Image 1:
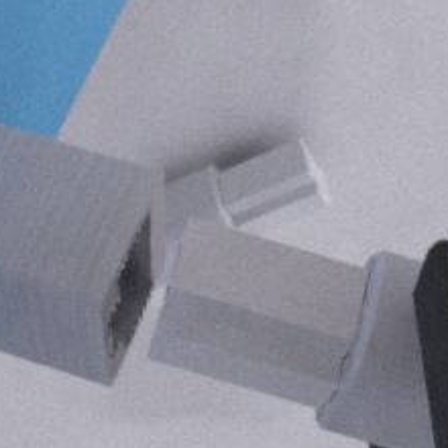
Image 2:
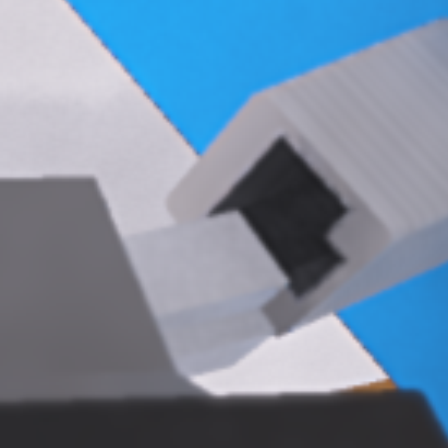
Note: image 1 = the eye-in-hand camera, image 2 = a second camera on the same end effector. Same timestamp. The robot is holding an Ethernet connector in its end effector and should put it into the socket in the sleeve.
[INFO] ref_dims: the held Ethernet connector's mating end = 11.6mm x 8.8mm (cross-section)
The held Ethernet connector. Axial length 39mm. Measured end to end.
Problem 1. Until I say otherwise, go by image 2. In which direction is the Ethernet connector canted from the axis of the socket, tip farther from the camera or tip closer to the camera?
farther
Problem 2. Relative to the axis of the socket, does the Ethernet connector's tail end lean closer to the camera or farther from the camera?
closer
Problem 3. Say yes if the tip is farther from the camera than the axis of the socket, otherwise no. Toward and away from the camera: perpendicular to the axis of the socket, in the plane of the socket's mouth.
yes
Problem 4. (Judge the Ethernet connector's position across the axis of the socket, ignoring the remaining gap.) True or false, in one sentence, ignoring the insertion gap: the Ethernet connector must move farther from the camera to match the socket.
False, it must not move farther from the camera.
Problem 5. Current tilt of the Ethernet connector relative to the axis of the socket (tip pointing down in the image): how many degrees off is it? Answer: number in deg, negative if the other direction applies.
8
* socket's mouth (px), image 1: (135, 283)
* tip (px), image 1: (167, 287)
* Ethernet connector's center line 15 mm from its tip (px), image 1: (344, 339)
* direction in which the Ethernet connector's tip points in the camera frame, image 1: [-0.96, -0.28, -0.02]
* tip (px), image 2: (215, 289)
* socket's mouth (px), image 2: (267, 219)
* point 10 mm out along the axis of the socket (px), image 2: (160, 265)
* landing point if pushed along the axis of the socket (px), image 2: (253, 272)
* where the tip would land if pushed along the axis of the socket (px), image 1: (125, 273)
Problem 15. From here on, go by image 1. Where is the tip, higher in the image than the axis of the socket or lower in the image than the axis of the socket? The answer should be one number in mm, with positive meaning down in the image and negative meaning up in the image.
0
